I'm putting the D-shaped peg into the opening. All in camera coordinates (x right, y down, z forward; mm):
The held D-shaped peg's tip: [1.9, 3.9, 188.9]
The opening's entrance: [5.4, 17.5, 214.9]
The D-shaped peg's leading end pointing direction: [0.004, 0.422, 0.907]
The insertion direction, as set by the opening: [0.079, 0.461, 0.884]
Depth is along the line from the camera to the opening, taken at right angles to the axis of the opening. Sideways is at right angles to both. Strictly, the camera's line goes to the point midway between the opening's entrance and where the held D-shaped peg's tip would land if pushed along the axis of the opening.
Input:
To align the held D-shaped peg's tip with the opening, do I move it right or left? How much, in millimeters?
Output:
right, 1 mm

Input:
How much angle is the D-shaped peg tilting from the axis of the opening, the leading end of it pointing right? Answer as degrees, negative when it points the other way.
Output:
-4

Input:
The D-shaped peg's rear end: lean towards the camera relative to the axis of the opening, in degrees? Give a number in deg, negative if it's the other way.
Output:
+3
